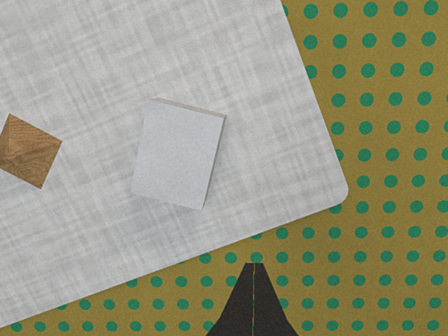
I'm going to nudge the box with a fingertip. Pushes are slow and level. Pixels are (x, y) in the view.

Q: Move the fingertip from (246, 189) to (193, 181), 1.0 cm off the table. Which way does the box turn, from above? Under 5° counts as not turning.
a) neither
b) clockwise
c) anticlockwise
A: b

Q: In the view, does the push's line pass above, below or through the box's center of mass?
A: Below it
